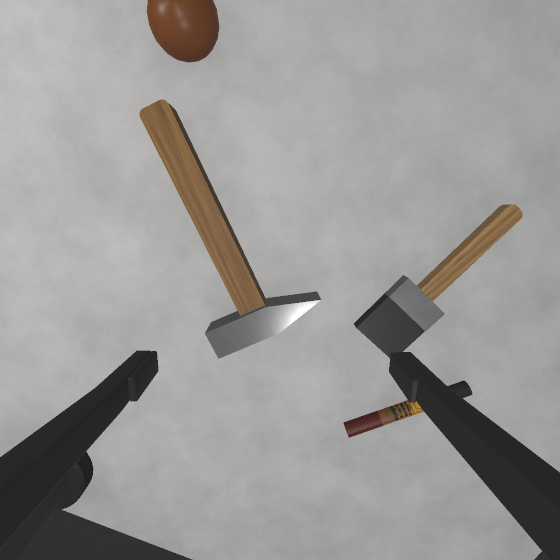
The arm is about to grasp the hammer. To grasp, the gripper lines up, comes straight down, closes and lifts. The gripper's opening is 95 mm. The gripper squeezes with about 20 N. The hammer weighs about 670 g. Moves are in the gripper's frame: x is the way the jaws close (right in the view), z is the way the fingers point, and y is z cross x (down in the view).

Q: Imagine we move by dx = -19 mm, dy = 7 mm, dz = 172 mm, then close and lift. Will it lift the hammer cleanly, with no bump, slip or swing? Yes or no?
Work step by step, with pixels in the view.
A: Open fingertips: [205, 278] and [305, 279]
Their height above the table: 16 mm
Way in: clear.
The fingers overlap it by 6 mm from their tips.
Width at the pads: 28 mm
Once gripped, the pads press on it about 10° from head-on.
Weight: about 670 g
Center of mass: [251, 312], 36 mm horizontally from the middle of where it's gripped
That's more twist than the pads can resist.
Answer: No
